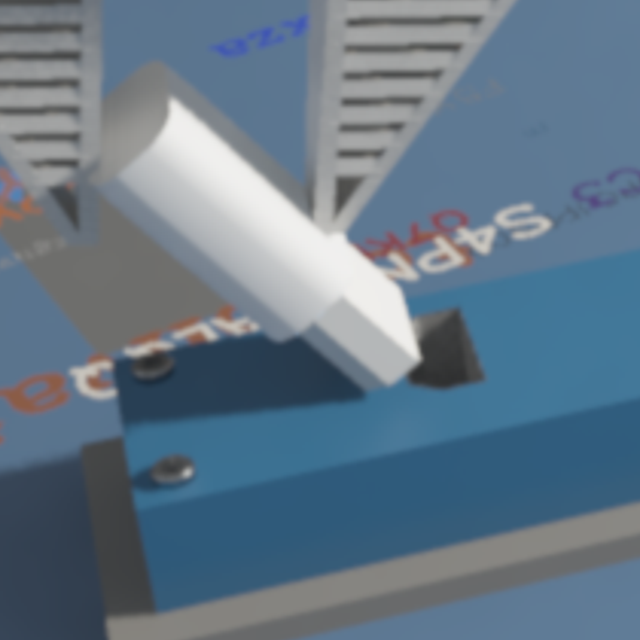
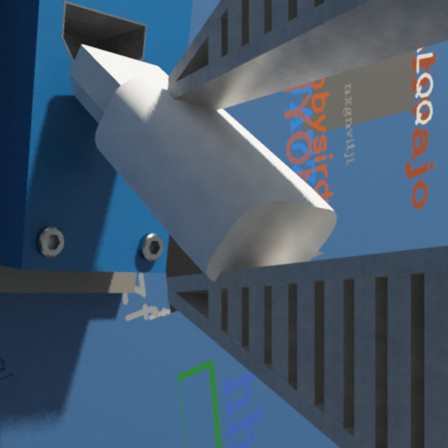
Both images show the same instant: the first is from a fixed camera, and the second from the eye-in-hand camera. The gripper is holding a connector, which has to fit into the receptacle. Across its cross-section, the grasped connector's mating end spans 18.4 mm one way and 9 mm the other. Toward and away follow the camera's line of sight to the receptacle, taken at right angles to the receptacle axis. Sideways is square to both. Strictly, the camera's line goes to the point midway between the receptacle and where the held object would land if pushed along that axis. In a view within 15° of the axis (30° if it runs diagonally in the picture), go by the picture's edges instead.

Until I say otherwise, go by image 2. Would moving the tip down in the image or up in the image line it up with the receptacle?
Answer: Up
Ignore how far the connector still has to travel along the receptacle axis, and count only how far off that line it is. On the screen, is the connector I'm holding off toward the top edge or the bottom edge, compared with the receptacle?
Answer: bottom
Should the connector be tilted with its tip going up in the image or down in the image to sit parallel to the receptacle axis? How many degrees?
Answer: Down, 31.4°
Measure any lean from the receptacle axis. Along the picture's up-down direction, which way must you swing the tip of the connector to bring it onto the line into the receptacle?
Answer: Downward
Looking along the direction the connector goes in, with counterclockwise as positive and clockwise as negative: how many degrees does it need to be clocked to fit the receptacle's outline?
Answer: 1.5°
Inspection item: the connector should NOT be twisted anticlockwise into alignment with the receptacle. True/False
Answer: False
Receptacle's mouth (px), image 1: (436, 351)
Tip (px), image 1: (385, 345)
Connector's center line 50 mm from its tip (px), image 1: (132, 126)
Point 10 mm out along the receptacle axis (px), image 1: (428, 291)
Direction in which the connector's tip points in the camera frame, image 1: [0.58, 0.63, 0.52]
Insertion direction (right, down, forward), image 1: [0.05, 0.88, 0.47]
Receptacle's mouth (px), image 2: (104, 42)
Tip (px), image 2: (109, 78)
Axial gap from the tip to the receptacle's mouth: 2.6 mm
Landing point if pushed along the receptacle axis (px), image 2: (101, 80)
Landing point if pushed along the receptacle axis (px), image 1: (387, 361)
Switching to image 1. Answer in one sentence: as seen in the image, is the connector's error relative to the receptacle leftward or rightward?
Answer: Its error is leftward.
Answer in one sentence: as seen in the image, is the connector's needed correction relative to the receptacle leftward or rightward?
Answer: Its needed correction is rightward.
